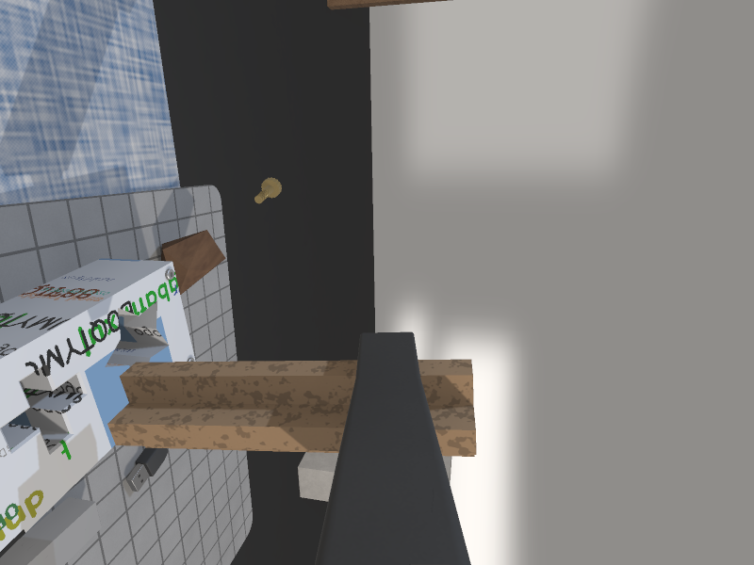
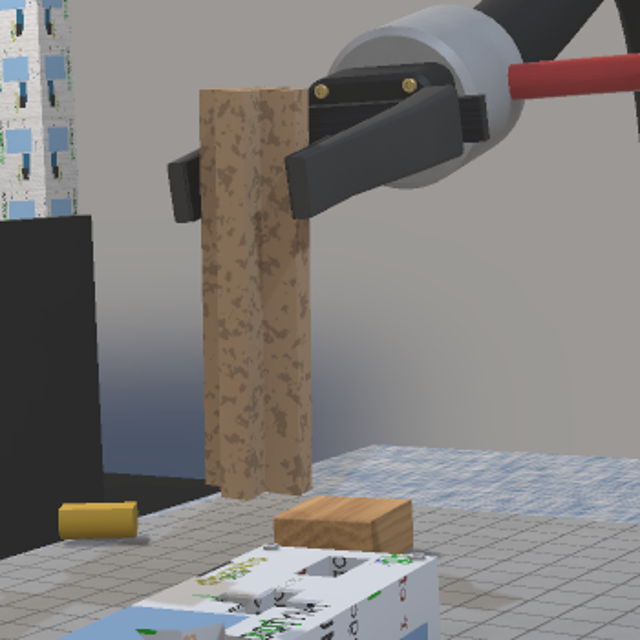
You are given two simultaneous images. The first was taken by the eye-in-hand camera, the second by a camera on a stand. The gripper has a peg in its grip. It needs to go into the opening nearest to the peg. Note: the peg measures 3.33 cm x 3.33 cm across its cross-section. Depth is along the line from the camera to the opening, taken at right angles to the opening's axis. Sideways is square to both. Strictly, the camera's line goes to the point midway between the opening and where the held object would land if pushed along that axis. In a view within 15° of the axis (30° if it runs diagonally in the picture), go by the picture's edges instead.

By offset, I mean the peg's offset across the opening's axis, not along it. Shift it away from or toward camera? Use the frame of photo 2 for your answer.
Away
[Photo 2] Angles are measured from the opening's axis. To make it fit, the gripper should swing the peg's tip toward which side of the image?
Right
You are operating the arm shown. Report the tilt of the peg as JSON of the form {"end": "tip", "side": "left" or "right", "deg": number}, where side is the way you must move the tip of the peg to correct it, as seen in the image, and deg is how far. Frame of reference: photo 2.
{"end": "tip", "side": "right", "deg": 1.7}
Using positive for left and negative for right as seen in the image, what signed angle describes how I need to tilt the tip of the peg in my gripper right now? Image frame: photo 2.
-1.7°
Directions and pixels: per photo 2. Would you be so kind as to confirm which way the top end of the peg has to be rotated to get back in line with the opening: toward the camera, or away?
Away
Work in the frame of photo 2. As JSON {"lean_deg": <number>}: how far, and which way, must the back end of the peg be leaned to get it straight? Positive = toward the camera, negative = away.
{"lean_deg": -5.1}
